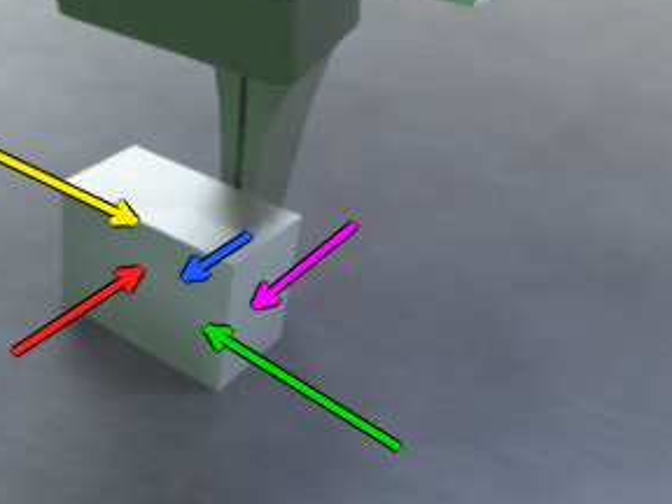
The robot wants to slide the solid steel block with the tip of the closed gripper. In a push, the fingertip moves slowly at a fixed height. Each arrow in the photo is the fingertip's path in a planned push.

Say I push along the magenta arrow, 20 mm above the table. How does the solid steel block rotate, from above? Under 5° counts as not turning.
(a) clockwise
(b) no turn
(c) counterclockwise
a

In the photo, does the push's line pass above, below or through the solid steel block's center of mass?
Below it

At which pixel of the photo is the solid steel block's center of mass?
(173, 262)
